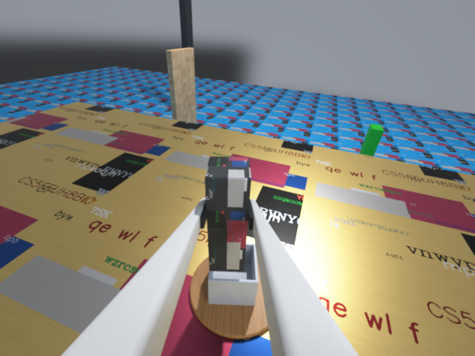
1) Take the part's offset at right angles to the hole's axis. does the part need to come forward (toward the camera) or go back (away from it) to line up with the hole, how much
back, 5.2 mm
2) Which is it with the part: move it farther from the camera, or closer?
Move it farther from the camera, 5.2 mm.
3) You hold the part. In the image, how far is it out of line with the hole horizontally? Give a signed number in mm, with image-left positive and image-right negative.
+4.9 mm
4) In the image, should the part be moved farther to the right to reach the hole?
Yes
